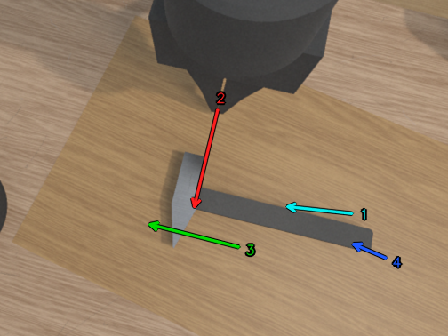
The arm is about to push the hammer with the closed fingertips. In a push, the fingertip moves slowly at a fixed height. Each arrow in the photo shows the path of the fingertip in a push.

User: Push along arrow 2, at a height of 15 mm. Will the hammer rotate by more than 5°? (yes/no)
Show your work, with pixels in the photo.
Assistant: The push goes from [217, 110] to [194, 206].
In the photo, it goes mostly down.
The center of mass is at [197, 195].
The push's line passes through the center of mass.
Pushing down, through the center of mass, slides it with almost no turn.
Answer: no
